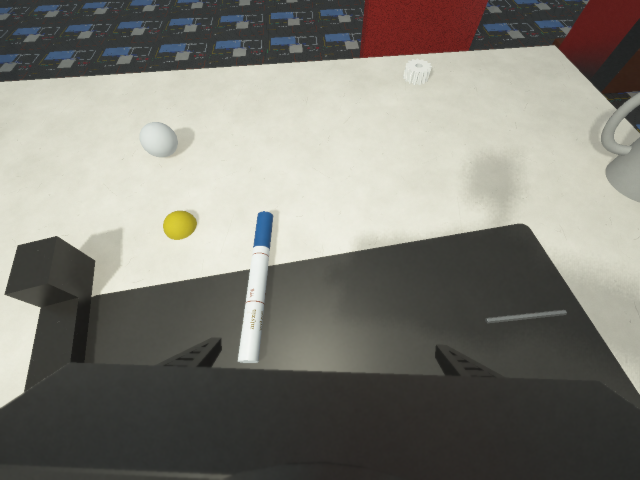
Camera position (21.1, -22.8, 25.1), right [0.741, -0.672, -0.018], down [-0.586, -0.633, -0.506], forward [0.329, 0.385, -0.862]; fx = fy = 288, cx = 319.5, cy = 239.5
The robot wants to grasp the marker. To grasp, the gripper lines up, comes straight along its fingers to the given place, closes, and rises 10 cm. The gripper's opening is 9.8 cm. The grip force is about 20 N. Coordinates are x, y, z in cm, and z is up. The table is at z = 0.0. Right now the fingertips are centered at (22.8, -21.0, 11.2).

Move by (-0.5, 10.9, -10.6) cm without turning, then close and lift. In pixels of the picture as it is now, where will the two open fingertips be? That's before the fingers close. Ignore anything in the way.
(189, 279) and (295, 281)

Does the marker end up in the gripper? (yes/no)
yes
